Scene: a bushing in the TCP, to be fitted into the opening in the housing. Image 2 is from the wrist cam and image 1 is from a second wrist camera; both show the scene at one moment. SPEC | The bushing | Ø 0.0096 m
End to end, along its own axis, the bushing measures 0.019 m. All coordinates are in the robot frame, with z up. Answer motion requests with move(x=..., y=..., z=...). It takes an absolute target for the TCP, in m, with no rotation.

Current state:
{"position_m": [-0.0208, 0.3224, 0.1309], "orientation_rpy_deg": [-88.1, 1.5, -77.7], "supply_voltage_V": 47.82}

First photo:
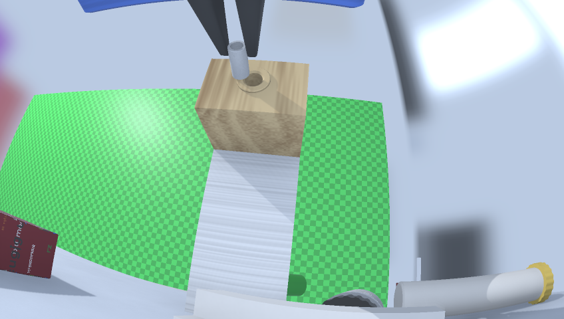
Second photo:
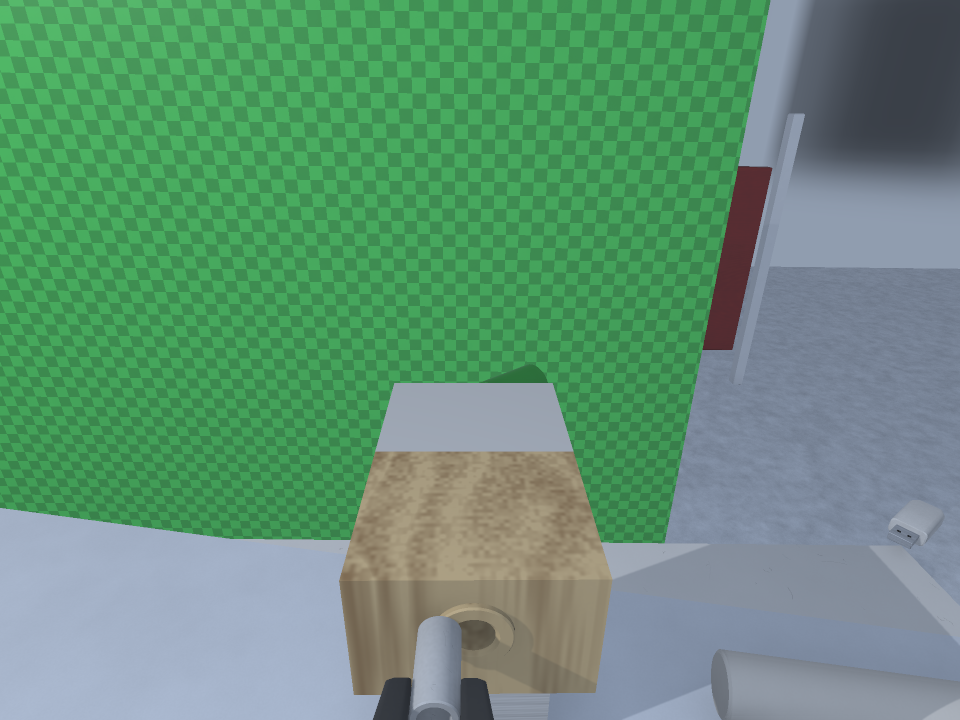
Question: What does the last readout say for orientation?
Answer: [-88.1, 1.5, -77.7]
